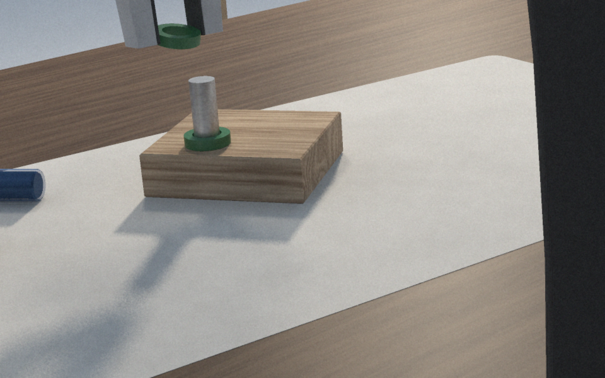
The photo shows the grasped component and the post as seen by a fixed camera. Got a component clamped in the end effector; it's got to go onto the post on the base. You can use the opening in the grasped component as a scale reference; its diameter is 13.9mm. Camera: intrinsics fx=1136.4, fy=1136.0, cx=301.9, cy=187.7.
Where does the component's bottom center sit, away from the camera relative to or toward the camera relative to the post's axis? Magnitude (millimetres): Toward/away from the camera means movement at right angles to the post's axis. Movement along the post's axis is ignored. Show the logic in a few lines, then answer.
Bottom at x=176, y=41, post at x=201, y=79
Gap along the axis ≈ 17.2 mm
Pushed straight on, it lands at x=180, y=77
Its miss has a component of 3.6 px away from the camera
Scale that way ≈ 0.54 px/mm
Offset = 3.6 / 0.54 = 6.7 mm
So: 6.7 mm away

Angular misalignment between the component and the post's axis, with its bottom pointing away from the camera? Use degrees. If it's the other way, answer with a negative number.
6

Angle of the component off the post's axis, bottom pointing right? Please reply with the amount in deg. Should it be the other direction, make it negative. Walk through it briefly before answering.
Bottom at x=176, y=41
10 mm back along its center line: x=177, y=20
If it were straight, that would be at x=174, y=20
The difference has a component of 3.4 px right
At about 2.2 px/mm, that's 3.4 / 2.2 = 1.5 mm
Its top leans asin(1.5 / 10) = 9° that way, so its bottom points left
So: -9

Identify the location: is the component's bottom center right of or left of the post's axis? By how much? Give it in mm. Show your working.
Bottom at x=176, y=41, post at x=201, y=79
Gap along the axis ≈ 17.2 mm
Pushed straight on, it lands at x=180, y=77
Its miss has a component of 21.0 px left
Scale that way ≈ 2.17 px/mm
Offset = 21.0 / 2.17 = 9.7 mm
So: 9.7 mm left
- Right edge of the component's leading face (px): x=200, y=43
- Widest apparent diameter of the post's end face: 26 px
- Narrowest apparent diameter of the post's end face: 7 px
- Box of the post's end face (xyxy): [188, 76, 214, 83]
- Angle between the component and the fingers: 15°
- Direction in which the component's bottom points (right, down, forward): [-0.10, 0.90, 0.42]
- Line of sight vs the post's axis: 75°
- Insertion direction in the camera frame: [0.07, 0.93, 0.35]
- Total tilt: 11°
